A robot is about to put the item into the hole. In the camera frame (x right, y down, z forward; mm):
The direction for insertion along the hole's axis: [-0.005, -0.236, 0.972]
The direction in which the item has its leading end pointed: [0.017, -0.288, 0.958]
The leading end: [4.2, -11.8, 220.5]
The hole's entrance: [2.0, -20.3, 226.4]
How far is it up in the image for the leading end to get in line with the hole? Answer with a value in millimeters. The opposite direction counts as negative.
7

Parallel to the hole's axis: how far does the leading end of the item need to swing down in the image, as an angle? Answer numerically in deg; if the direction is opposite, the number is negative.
3

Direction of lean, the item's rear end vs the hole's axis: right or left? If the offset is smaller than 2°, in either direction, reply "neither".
neither

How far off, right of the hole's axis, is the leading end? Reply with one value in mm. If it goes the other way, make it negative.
2
